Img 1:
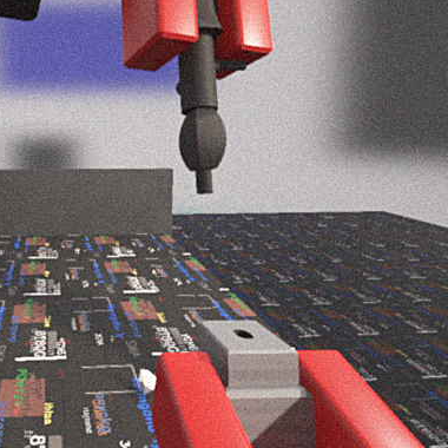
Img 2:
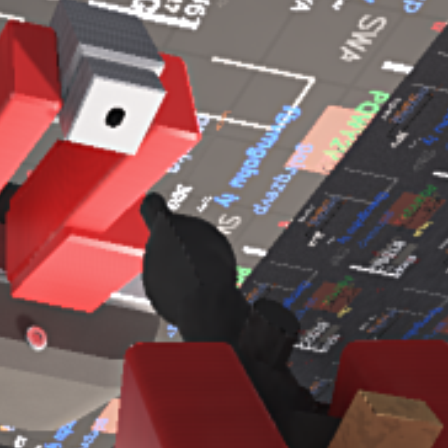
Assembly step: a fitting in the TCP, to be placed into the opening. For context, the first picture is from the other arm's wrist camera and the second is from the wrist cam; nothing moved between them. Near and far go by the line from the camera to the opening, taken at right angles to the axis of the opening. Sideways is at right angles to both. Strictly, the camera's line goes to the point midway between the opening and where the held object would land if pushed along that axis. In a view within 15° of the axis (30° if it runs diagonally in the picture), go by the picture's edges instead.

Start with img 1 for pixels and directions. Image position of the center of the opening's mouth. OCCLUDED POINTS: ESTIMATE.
(243, 334)
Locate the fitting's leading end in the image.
(204, 193)
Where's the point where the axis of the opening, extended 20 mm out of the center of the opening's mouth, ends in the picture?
(240, 230)
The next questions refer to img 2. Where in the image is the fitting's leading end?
(151, 204)
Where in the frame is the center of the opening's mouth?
(115, 117)
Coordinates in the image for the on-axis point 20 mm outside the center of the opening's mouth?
(151, 205)
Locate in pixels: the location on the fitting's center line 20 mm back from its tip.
(218, 325)
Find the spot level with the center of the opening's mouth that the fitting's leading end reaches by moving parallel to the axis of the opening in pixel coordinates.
(100, 83)
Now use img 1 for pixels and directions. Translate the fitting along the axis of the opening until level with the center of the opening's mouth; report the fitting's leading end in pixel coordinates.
(207, 322)
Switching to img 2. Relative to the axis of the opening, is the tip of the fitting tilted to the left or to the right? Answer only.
left
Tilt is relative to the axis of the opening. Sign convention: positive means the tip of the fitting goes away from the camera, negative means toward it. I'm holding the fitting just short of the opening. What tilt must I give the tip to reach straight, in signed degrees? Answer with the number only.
-5
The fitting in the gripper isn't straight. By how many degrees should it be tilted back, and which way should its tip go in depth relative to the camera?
5°, tip toward the camera
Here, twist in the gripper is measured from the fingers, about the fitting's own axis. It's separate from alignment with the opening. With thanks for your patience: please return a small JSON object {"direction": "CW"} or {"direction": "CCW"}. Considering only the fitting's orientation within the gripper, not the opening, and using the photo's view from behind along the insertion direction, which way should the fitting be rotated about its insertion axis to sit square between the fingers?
{"direction": "CCW"}
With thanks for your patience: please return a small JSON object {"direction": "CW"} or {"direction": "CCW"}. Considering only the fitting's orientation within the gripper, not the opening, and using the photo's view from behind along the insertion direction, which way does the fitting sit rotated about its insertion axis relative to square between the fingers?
{"direction": "CW"}
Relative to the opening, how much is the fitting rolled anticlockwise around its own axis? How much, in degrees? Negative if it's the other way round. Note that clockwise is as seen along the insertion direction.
2
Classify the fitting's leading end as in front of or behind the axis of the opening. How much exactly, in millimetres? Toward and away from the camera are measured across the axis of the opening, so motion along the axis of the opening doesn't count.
in front, 8 mm
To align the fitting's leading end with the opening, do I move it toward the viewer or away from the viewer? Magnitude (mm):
away, 8 mm
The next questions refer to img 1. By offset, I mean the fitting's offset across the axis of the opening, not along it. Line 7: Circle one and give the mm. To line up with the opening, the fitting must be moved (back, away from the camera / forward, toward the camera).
Forward, toward the camera, 3 mm
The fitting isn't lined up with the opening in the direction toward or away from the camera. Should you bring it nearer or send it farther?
Nearer
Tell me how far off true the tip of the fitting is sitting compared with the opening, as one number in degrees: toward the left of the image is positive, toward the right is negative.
-3°
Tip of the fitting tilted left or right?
Right
